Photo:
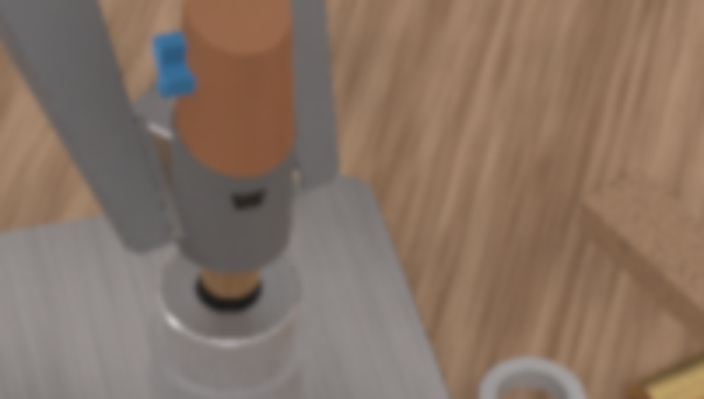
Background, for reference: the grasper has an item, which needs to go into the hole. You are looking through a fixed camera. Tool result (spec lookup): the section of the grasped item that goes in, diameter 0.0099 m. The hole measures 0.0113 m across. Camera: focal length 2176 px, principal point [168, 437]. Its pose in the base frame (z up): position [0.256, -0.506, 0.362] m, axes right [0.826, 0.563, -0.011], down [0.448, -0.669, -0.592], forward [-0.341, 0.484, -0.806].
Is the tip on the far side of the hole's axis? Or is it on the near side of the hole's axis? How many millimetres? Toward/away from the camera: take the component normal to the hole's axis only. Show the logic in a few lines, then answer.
Tip at [230, 277], hole at [228, 287]
Gap along the axis ≈ 5.4 mm
Pushed straight in, it lands at [230, 297]
Its miss has a component of 9.8 px to the near side
Scale that way ≈ 4.43 px/mm
Offset = 9.8 / 4.43 = 2.2 mm
Answer: 2.2 mm to the near side
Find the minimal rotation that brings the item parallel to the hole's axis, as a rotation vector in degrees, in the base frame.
[1, 0, 0]
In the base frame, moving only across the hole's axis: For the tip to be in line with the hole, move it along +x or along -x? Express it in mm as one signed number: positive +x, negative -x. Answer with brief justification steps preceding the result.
Move right ≈ -0.3 mm, along [0.84, 0.54, 0.00]
Move to the far side ≈ 2.2 mm, along [-0.54, 0.84, 0.00]
x: -0.3 × 0.84 + 2.2 × -0.54 = -1.4 mm
Answer: -1.4
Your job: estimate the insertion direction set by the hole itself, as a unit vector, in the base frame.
[0.00, 0.00, -1.00]
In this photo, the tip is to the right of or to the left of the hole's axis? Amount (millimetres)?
0.3 mm right
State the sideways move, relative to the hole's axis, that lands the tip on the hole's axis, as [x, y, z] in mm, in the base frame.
[-1.4, 1.7, 0.0]
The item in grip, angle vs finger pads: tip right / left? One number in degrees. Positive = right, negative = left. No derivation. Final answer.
0
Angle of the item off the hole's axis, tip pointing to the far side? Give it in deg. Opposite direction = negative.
-1
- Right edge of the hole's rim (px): [261, 288]
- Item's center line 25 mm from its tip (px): [233, 174]
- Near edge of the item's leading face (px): [230, 298]
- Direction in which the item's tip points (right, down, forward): [0.01, 0.60, 0.80]
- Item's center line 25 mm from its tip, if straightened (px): [232, 176]
